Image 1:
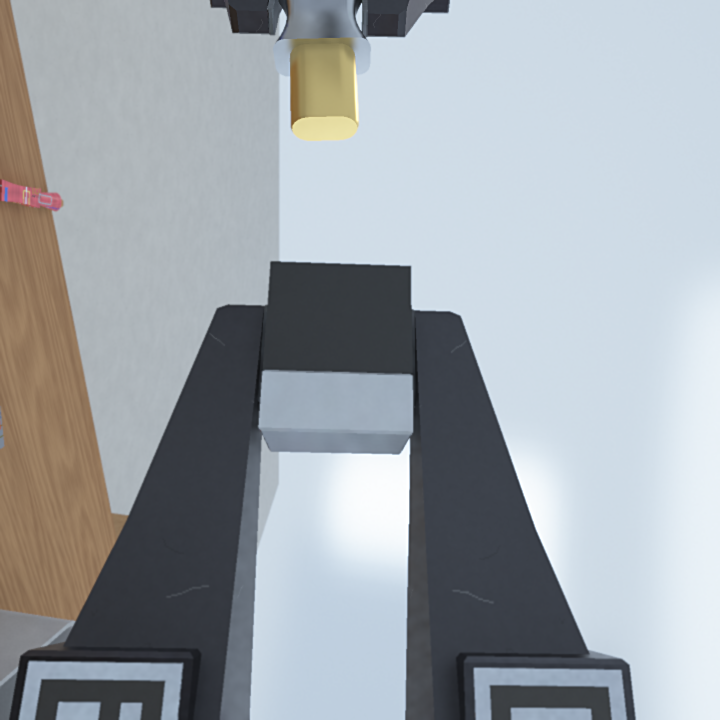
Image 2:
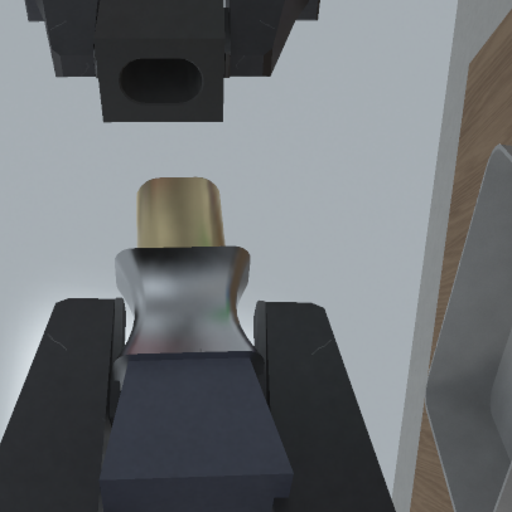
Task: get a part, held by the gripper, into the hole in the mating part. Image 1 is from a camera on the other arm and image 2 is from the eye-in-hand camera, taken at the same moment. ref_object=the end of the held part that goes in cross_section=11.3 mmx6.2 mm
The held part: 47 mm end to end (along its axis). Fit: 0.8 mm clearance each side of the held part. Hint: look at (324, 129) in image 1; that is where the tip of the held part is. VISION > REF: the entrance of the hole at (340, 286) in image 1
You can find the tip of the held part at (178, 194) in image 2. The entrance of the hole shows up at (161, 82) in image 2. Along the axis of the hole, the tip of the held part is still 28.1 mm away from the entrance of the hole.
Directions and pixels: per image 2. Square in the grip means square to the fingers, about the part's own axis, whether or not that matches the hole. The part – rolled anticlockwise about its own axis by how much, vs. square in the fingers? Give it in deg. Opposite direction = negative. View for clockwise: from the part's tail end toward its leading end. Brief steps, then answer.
Across its leading end, its midline runs from (138, 195) to (217, 194)
Square in the fingers, that would run from (138, 195) to (217, 194)
So it's rolled about 0°
So: 0
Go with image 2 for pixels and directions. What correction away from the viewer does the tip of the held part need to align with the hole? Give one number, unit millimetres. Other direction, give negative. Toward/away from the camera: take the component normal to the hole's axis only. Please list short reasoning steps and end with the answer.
Image 2: leading end at (178, 194), hole at (161, 82)
Image 1: leading end at (324, 129), hole at (340, 286)
Let g be the gap along the axis, d the offset away from image 2's camera, and s the offset to the right in image 2
s ≈ 3.3 mm
In image 2 it looks 14.1 mm out along the axis: 0.53 g + 0.85 d - 0.02 s = 14.1
In image 1 it looks 25.5 mm out along the axis: 0.9 g - 0.43 d - 0.03 s = 25.5
Solving: g = 28.0 mm, d = -0.8 mm
So: 0.8
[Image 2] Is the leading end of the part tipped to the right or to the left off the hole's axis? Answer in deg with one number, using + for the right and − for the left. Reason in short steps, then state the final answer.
Leading end at (178, 194)
30 mm back along its center line: (188, 367)
If it were straight, that would be at (172, 368)
The difference has a component of 16.2 px to the right
At about 8.97 px/mm, that's 16.2 / 8.97 = 1.8 mm
Its tail end leans asin(1.8 / 30) = 3° that way, so its leading end points to the left
So: -3
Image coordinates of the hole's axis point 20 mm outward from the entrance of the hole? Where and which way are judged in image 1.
(343, 173)
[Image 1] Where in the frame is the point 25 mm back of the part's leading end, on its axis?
(321, 12)
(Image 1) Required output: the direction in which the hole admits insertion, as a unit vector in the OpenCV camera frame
[-0.02, 0.94, -0.33]
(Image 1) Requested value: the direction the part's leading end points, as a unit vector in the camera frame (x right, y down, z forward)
[0.04, 0.94, -0.33]
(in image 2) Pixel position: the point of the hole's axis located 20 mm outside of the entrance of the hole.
(156, 160)
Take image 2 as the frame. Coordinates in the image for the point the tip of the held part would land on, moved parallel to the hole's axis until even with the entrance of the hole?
(182, 79)
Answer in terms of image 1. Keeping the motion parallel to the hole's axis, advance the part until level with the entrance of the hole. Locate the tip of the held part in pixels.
(318, 283)
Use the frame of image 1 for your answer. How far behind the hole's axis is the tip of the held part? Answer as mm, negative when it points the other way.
-0.4
